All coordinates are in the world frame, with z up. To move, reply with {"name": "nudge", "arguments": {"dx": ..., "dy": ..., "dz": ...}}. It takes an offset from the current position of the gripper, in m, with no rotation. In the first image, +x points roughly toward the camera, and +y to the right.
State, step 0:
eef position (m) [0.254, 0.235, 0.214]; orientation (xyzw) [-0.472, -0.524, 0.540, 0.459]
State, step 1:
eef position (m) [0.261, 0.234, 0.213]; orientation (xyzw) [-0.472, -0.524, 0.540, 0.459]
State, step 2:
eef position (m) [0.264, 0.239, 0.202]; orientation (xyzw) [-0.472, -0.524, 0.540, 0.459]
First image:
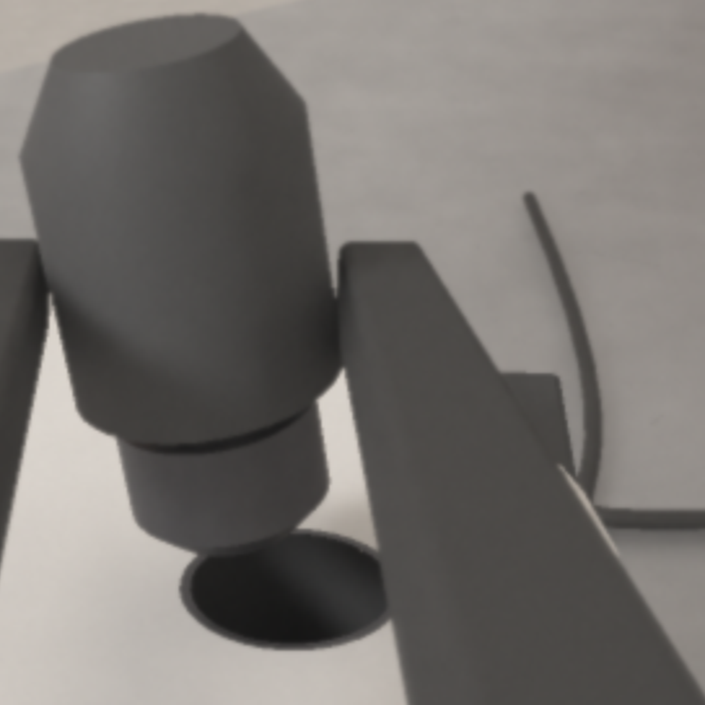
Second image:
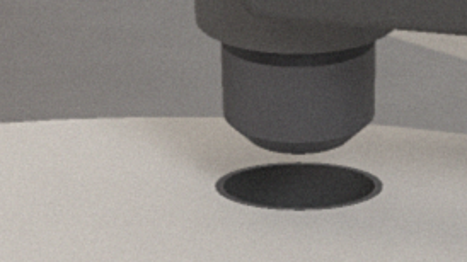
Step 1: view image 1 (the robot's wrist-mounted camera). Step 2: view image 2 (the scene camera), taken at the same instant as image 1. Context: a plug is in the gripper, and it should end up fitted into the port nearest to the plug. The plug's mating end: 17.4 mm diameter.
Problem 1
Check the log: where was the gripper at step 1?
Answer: [0.261, 0.234, 0.213]
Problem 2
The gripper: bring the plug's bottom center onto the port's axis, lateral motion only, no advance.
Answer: {"name": "nudge", "arguments": {"dx": -0.002, "dy": 0.005, "dz": 0.000}}
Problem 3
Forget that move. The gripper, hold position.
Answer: {"name": "nudge", "arguments": {"dx": 0.000, "dy": 0.000, "dz": 0.000}}
